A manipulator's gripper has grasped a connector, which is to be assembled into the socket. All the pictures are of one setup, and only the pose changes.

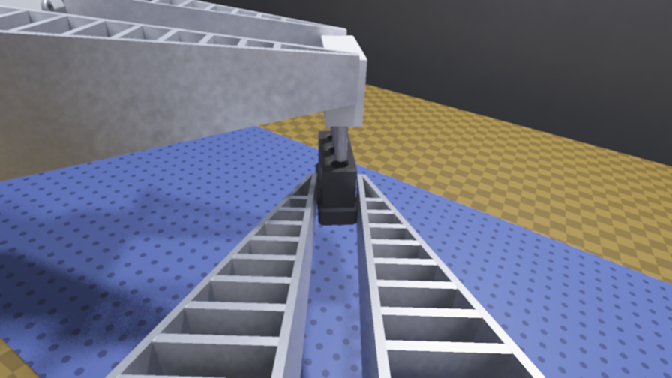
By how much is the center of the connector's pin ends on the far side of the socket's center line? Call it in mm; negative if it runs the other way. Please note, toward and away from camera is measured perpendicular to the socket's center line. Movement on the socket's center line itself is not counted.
-0.8

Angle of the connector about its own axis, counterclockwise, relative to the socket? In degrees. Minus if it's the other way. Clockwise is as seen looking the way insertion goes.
0

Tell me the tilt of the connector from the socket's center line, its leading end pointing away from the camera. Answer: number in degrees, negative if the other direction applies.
0

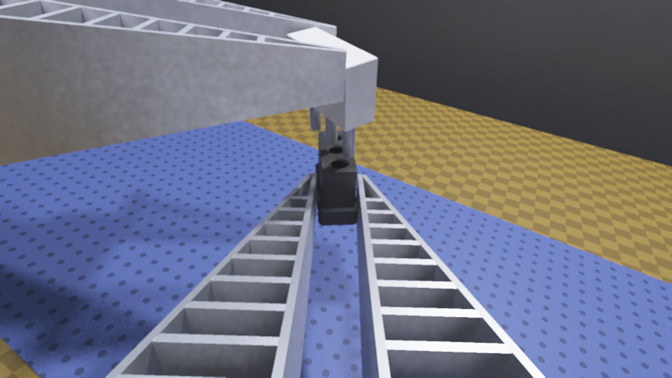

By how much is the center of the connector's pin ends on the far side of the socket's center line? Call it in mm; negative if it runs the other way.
-0.6

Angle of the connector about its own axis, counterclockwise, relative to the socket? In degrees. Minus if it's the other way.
+31

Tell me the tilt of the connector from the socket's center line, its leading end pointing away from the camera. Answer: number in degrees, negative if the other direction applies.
+9

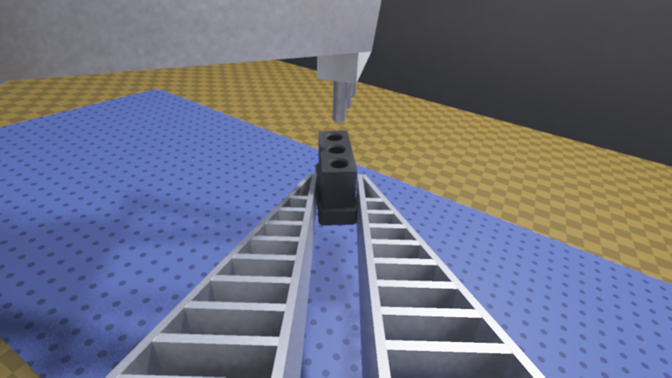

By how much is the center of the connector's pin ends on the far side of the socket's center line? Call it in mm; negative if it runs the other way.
-2.4

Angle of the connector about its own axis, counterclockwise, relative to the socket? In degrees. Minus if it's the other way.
-16

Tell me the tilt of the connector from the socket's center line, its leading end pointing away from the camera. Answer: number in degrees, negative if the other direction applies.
+2

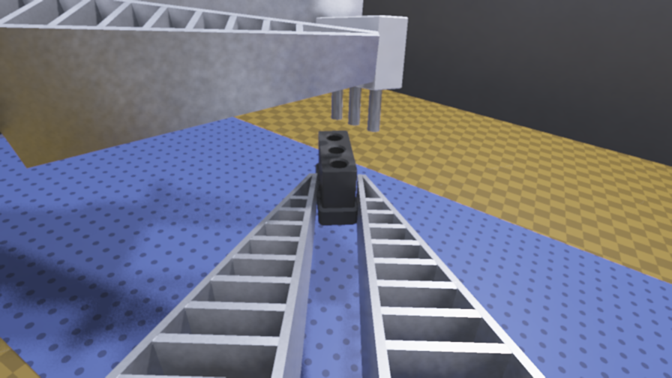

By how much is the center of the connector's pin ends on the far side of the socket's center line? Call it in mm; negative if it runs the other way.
+0.8

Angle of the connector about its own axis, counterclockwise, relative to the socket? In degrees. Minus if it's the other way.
+31

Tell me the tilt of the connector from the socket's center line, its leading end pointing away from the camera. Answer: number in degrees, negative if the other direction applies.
-10

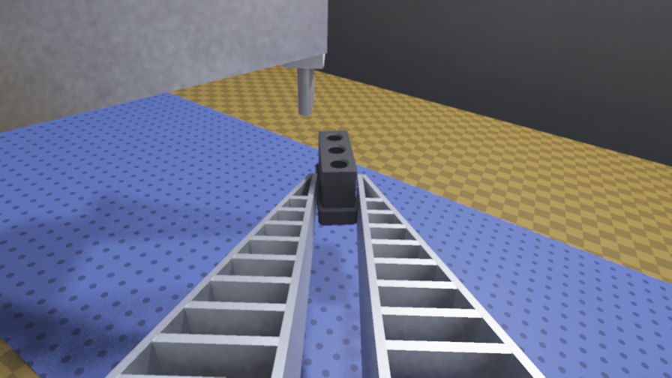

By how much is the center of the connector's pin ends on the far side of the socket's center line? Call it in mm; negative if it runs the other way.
-4.4

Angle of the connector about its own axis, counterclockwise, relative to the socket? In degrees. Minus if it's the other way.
-4

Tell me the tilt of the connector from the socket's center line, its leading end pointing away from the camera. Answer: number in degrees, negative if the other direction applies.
-8
